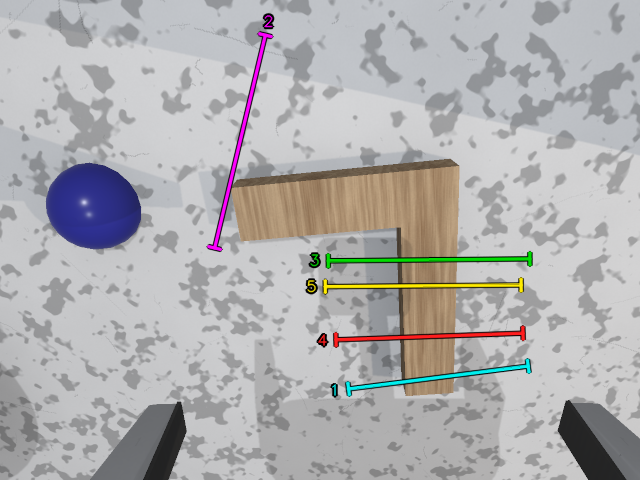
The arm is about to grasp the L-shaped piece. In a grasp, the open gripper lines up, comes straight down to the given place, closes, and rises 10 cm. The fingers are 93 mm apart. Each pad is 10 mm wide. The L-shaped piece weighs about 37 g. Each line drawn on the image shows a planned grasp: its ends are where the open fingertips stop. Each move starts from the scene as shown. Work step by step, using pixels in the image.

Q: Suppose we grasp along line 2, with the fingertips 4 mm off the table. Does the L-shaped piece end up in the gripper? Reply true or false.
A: Open fingertips: (214, 248) and (265, 35)
Way in: clear.
The fingers overlap it by 9 mm from their tips.
They only catch its edge, so the first finger pushes it aside.
Answer: false

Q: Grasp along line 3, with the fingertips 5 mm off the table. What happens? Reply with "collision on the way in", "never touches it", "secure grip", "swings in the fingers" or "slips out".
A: Open fingertips: (328, 260) and (529, 258)
Way in: clear.
The fingers overlap it by 9 mm from their tips.
Width at the pads: 24 mm
Once gripped, the pads press on it about 5° from head-on.
Weight: about 37 g
Center of mass: (387, 257), 17 mm horizontally from the middle of where it's gripped
The pads can hold that.
Answer: secure grip
